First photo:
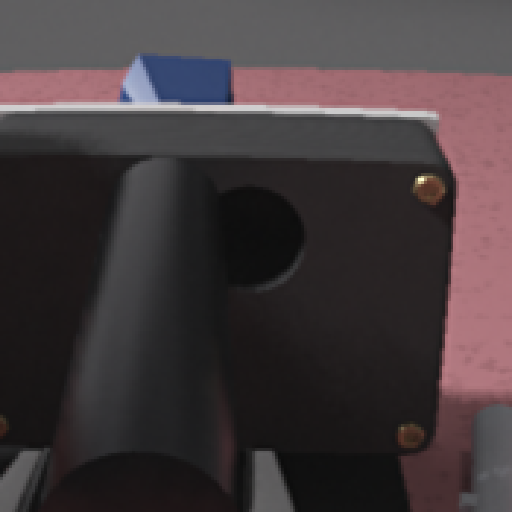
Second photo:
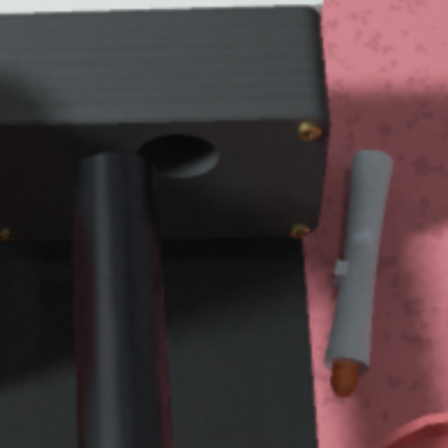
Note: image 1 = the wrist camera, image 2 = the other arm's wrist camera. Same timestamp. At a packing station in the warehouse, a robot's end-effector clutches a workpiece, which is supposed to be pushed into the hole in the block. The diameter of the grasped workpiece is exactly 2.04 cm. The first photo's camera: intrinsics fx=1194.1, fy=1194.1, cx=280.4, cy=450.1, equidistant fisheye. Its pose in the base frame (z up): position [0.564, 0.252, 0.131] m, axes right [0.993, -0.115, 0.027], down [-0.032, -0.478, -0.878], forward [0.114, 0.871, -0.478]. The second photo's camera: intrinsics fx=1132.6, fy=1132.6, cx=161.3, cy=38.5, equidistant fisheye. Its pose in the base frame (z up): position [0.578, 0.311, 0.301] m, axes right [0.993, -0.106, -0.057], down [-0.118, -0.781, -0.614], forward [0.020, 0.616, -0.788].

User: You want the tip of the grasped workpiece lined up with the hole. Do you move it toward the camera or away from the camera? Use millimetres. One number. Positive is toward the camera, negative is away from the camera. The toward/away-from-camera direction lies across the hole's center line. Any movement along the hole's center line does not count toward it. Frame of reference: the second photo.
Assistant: -6.7
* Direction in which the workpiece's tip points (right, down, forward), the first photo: [-0.06, -0.48, 0.87]
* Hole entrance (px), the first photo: (250, 239)
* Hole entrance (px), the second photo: (177, 156)
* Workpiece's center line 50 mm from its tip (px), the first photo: (155, 322)
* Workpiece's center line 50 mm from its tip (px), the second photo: (121, 368)
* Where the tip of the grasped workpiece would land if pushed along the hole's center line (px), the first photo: (169, 197)
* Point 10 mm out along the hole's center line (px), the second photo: (177, 190)
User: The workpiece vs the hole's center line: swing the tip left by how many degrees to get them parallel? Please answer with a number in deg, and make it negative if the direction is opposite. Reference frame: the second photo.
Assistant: -4
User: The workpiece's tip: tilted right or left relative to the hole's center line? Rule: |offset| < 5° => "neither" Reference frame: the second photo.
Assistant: neither
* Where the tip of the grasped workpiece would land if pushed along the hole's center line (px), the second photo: (115, 140)
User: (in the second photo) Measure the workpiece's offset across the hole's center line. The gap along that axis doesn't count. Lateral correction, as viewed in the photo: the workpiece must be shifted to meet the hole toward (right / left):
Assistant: Right
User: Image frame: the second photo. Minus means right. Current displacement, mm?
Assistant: 15.5 mm
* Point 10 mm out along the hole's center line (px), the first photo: (248, 257)
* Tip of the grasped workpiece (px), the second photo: (114, 174)
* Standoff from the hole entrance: 9.7 mm
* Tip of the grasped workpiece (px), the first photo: (164, 213)
